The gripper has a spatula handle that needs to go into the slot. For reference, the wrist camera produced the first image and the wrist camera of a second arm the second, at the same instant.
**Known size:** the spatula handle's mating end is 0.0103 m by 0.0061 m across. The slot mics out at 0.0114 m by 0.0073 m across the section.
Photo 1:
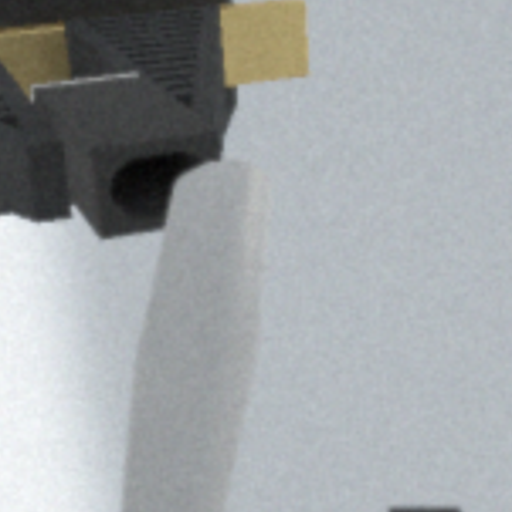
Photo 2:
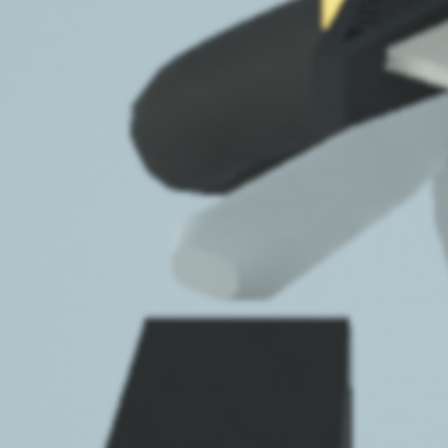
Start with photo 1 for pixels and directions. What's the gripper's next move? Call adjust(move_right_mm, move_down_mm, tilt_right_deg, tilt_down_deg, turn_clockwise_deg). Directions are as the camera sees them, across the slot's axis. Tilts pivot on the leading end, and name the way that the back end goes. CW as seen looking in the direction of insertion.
adjust(-4.5, 3.1, 22, -11, 11)
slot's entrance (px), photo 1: (160, 186)
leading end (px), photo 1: (225, 176)
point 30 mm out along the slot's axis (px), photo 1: (246, 267)
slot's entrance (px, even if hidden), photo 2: (253, 373)
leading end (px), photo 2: (204, 273)
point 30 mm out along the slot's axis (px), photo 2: (284, 188)
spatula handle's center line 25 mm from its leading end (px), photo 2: (337, 190)
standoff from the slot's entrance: 10 mm
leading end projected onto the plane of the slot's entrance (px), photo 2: (186, 341)
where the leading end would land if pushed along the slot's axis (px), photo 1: (198, 155)

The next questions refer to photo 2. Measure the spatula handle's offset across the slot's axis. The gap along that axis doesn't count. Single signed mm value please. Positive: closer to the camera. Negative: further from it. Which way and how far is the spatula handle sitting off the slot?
2

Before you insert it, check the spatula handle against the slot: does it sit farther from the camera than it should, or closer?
Closer
